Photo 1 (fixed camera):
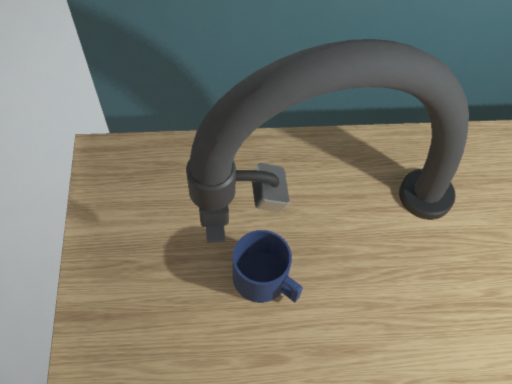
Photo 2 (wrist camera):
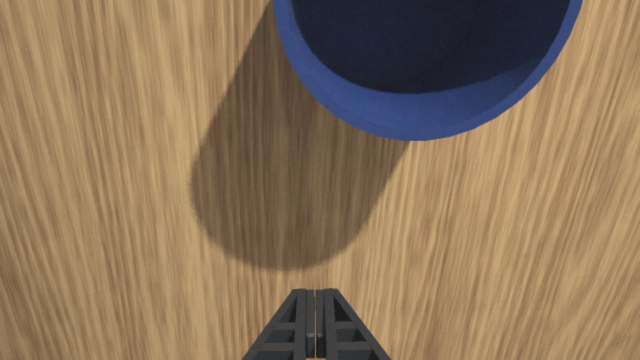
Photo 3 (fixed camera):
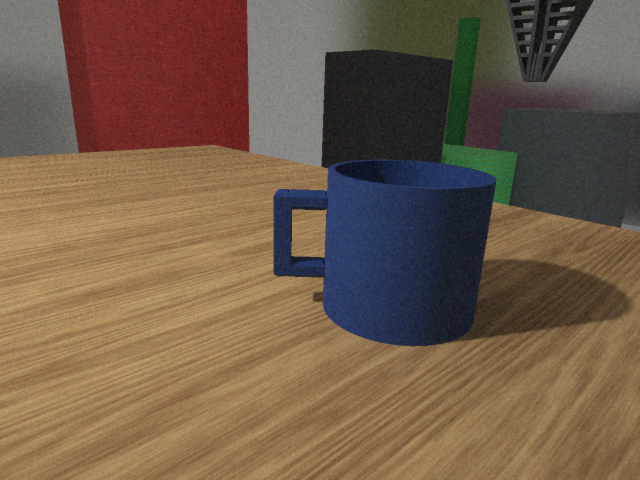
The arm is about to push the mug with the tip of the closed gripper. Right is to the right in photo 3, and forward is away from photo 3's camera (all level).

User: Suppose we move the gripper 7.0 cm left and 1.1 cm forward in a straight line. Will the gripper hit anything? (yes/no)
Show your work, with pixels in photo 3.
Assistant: Path of the gripper's tip: (534, 81) to (401, 77)
Height above the table: 12.4 cm to 12.4 cm
Nothing is in the way.
Answer: no
